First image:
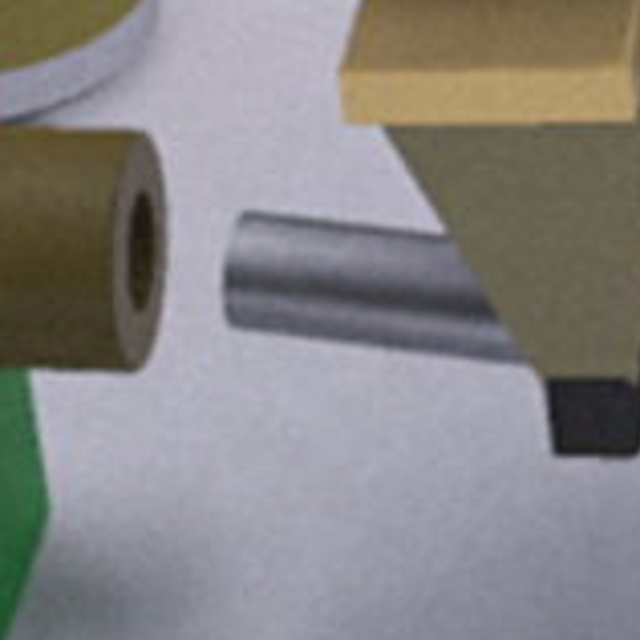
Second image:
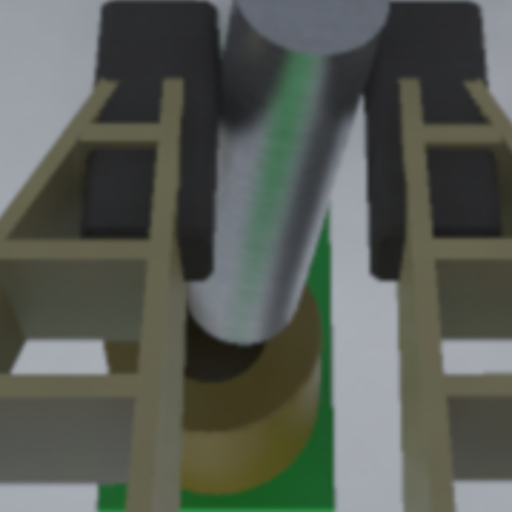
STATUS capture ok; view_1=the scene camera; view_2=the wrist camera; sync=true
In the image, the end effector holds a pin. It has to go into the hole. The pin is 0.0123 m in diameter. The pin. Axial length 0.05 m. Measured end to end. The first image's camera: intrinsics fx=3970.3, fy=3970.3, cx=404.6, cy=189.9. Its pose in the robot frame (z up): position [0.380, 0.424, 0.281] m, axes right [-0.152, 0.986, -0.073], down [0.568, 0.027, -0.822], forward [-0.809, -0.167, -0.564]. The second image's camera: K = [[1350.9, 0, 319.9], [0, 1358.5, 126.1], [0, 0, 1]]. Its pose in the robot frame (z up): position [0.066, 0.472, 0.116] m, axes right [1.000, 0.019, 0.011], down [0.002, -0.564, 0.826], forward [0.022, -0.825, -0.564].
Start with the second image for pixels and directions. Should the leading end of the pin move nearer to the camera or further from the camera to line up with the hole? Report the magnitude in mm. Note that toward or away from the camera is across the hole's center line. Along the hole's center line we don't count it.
further, 1.2 mm
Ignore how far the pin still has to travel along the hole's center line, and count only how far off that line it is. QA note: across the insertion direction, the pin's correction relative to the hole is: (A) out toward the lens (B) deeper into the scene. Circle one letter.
B
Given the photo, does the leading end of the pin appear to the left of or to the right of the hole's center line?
right
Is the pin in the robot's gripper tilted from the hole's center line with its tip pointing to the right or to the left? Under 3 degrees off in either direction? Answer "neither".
left
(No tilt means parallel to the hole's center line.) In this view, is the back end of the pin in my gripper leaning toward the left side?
No
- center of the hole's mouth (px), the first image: x=141, y=251
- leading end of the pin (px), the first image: x=242, y=269
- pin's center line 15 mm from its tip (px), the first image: x=383, y=287
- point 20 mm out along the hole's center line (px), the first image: x=332, y=257
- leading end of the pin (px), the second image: x=242, y=291
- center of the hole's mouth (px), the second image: x=212, y=331
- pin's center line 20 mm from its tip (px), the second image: x=265, y=194
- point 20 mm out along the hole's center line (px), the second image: x=203, y=245
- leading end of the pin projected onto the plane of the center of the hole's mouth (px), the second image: x=245, y=337
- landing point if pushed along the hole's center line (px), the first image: x=132, y=266
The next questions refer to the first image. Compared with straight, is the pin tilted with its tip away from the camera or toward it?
It's tilted with its tip away from the camera.
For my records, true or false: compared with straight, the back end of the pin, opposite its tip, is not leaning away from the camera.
True
